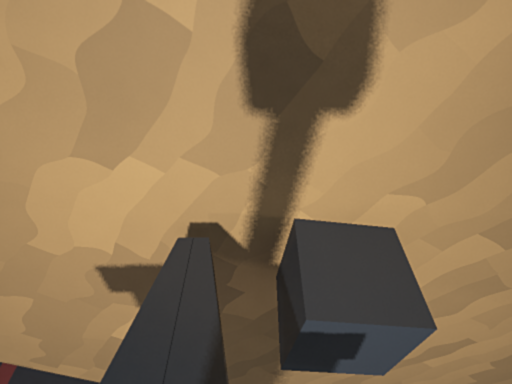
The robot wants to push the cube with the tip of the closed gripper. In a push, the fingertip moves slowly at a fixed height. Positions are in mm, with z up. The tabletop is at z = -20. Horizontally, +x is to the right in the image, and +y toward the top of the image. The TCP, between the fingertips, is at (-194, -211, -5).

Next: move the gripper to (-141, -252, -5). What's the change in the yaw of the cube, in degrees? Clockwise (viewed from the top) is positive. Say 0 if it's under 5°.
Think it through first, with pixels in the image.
The push goes from (196, 249) to (310, 300).
In the image, it goes mostly right.
The center of mass is at (338, 297). Projected to the push's height, it's at (335, 279).
The push's line passes below the center of mass.
Pushing right, below the center of mass, turns it counterclockwise.
Answer: -30

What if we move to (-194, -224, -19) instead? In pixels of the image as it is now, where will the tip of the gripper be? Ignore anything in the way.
(204, 243)

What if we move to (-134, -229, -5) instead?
(330, 274)
